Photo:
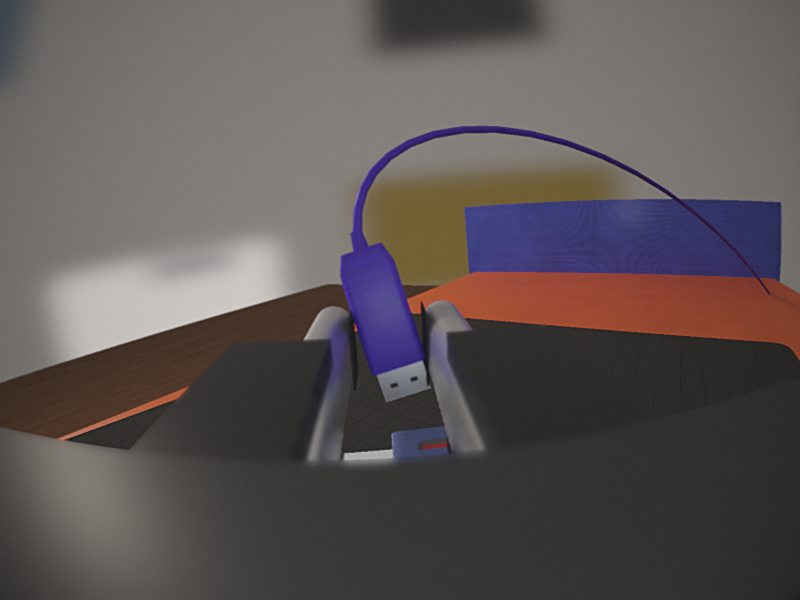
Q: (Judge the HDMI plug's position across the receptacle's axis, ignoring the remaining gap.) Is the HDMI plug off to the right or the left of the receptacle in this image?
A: The left

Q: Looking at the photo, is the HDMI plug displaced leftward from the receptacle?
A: Yes

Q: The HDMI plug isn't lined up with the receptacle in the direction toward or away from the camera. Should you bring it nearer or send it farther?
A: Nearer

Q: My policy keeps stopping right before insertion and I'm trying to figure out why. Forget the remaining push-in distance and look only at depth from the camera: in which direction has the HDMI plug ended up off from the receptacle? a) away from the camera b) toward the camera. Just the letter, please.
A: a

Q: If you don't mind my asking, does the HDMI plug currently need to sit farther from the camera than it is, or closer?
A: closer

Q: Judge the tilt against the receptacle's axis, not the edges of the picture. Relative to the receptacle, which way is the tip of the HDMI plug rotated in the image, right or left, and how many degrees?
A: Right, 13 degrees

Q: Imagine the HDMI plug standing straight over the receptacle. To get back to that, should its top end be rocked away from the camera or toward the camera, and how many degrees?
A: Toward the camera, 11 degrees.

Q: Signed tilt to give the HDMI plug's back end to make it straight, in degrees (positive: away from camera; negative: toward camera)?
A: -11°

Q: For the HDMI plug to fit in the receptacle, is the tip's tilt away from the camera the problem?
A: No
